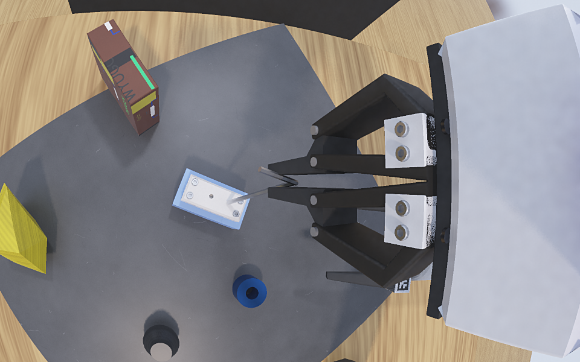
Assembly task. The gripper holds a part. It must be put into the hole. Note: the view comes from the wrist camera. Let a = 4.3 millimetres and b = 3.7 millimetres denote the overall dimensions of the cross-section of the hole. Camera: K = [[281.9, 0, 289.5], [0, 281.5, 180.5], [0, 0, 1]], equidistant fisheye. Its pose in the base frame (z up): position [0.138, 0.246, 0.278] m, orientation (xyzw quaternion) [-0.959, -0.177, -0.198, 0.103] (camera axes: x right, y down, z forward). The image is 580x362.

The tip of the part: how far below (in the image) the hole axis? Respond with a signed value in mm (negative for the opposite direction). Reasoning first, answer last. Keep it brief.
Tip at [228, 202], hole at [211, 196]
Gap along the axis ≈ 1.3 mm
Pushed straight in, it lands at [227, 202]
Its miss has a component of 5.7 px toward the bottom of the picture
Scale that way ≈ 1.19 px/mm
Offset = 5.7 / 1.19 = 4.8 mm
So: 4.8
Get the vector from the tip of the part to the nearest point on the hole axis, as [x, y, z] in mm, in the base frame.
[-15.0, -0.2, 0.0]
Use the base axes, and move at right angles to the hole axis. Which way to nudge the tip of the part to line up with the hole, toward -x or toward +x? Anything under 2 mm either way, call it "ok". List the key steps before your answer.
Move to the right ≈ -14.3 mm, along [0.94, 0.33, 0.00]
Move toward the bottom of the picture ≈ -4.8 mm, along [0.33, -0.94, 0.00]
x: -14.3 × 0.94 + -4.8 × 0.33 = -15.0 mm
So: -x
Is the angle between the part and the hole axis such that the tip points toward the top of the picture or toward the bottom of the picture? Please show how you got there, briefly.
Tip at [228, 202]
50 mm back along its center line: [265, 191]
If it were straight, that would be at [243, 198]
The difference has a component of 8.5 px toward the top of the picture
At about 1.45 px/mm, that's 8.5 / 1.45 = 5.9 mm
Its rear end leans asin(5.9 / 50) = 7° that way, so its tip points toward the bottom of the picture
So: Down
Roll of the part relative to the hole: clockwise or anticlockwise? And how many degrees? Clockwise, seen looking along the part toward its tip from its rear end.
Unclear from this view: somewhere between 2 deg anticlockwise and 58 deg anticlockwise. A closer look or another angle would help.
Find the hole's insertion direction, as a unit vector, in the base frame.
[0.00, 0.00, -1.00]
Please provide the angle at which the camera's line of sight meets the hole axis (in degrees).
10 deg
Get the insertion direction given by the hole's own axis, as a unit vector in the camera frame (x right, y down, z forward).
[-0.42, 0.13, 0.90]
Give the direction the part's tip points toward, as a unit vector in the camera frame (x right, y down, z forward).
[-0.69, 0.22, 0.69]
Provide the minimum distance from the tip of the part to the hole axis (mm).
15.0 mm
